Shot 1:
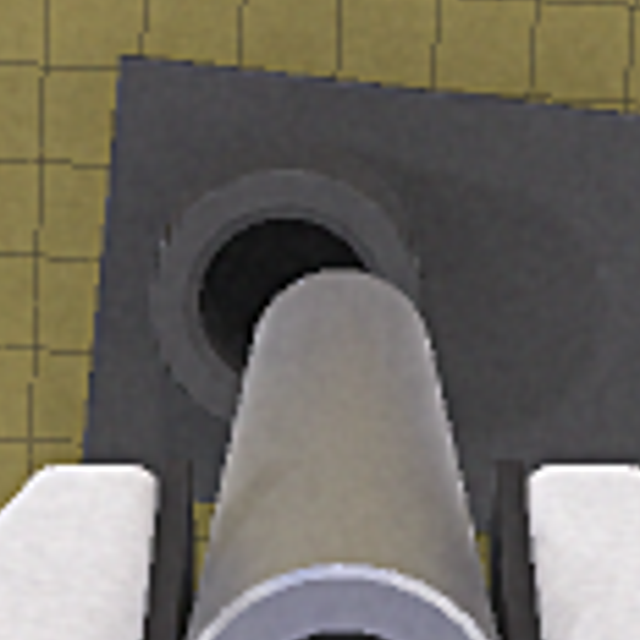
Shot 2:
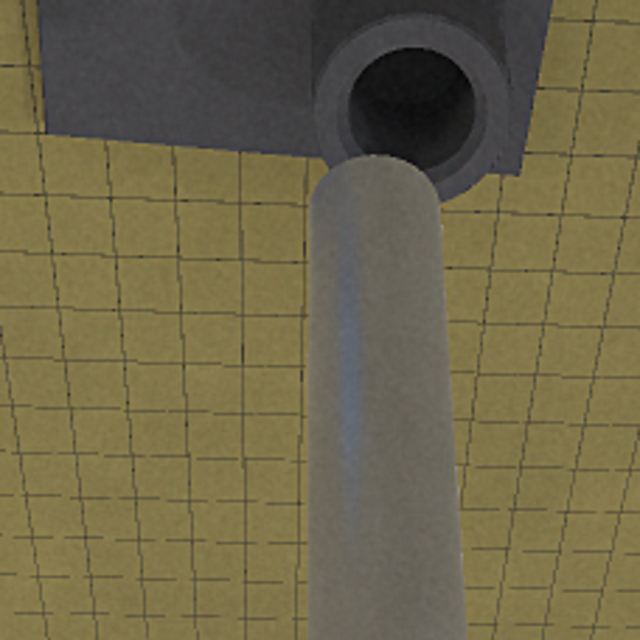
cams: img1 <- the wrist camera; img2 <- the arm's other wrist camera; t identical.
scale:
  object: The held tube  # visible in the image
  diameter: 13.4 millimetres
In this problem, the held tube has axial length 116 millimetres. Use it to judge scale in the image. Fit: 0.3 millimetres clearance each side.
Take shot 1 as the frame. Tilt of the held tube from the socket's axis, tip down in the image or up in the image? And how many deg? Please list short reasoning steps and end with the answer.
Tip at [341, 359]
50 mm back along its center line: [341, 465]
If it were straight, that would be at [341, 537]
The difference has a component of 71.5 px up in the image
At about 16.22 px/mm, that's 71.5 / 16.22 = 4.4 mm
Its rear end leans asin(4.4 / 50) = 5° that way, so its tip points down in the image
=> 5° down
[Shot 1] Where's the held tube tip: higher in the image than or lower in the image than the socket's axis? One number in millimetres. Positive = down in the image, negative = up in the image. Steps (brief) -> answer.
Tip at [341, 359], socket at [285, 306]
Gap along the axis ≈ 18.8 mm
Pushed straight in, it lands at [341, 309]
Its miss has a component of 2.6 px down in the image
Scale that way ≈ 12.18 px/mm
Offset = 2.6 / 12.18 = 0.2 mm
=> 0.2
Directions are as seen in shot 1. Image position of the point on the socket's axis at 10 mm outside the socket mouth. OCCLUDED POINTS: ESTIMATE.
[283, 332]
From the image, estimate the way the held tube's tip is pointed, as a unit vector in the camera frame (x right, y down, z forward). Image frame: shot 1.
[0.00, -0.21, 0.98]
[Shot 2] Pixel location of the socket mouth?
[411, 117]
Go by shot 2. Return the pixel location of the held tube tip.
[374, 213]
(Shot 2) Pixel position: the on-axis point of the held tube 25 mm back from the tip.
[379, 385]
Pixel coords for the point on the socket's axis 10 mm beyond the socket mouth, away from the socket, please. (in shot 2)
[415, 167]
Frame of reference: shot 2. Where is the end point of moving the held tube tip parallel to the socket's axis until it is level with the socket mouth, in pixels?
[371, 116]
